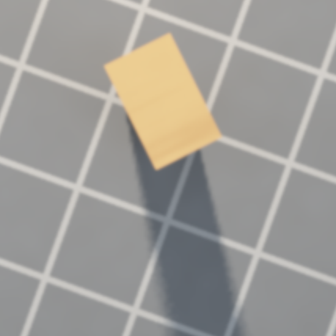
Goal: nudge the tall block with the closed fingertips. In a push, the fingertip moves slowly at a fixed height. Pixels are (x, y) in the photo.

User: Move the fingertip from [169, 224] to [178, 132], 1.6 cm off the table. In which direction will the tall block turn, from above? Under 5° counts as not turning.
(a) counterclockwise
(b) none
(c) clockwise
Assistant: a
